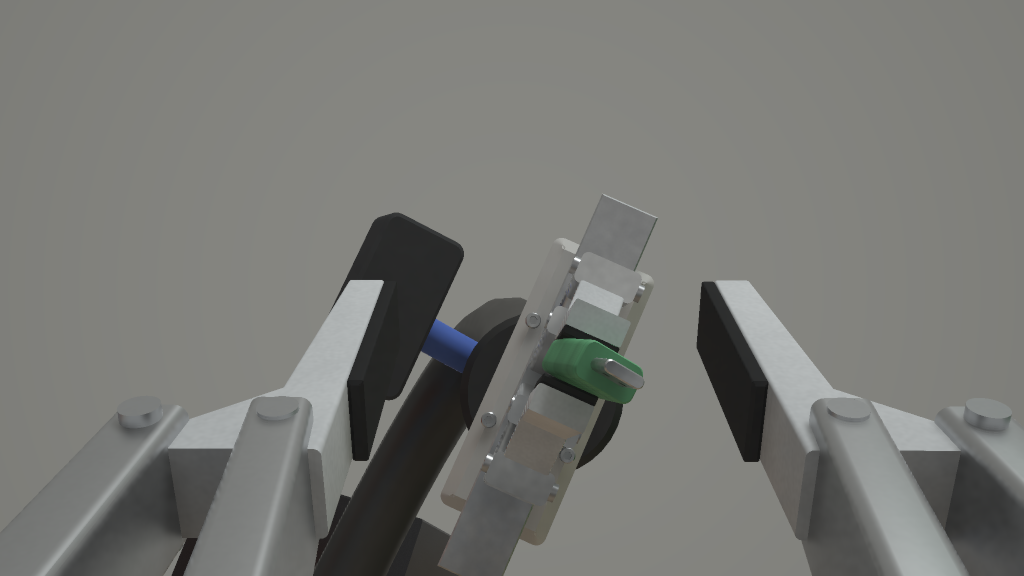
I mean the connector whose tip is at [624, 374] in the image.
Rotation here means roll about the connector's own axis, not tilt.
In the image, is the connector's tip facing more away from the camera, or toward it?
Toward
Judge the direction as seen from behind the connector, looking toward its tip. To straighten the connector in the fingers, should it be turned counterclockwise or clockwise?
Clockwise
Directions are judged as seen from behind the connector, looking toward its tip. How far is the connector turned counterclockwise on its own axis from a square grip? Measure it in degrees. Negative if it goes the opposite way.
4
